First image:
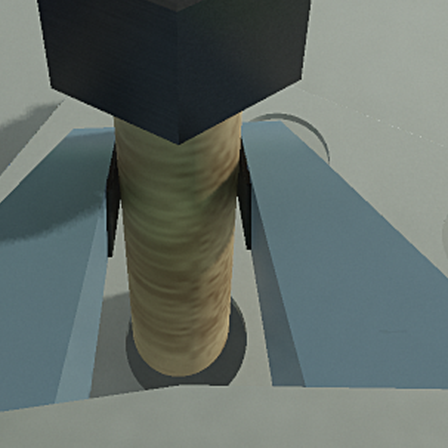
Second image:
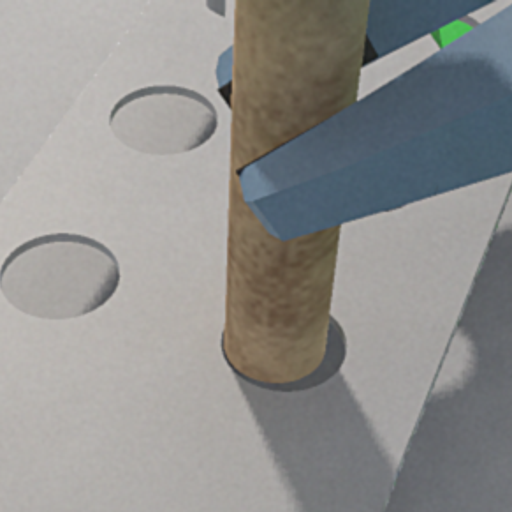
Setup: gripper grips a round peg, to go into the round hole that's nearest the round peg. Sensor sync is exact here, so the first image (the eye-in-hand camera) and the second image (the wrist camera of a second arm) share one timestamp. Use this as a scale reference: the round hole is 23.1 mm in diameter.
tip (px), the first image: (180, 323)
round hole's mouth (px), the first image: (186, 336)
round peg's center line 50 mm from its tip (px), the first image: (178, 167)
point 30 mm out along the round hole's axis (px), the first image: (186, 252)
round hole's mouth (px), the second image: (283, 343)
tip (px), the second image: (274, 344)
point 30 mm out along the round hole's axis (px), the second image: (295, 217)
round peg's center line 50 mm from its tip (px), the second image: (293, 114)
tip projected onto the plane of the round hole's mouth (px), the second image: (274, 348)
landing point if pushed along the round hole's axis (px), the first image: (181, 326)

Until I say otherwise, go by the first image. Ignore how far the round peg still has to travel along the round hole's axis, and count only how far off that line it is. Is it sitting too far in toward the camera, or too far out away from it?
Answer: Too far out away from it

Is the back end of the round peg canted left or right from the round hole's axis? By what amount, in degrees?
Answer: 0°

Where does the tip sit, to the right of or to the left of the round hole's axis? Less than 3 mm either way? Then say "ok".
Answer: ok

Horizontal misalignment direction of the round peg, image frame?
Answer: left

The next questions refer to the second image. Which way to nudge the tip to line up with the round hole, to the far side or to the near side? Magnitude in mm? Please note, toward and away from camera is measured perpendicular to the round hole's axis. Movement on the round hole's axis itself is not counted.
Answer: far side, 1 mm

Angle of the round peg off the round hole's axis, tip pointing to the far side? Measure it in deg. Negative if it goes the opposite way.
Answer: 0
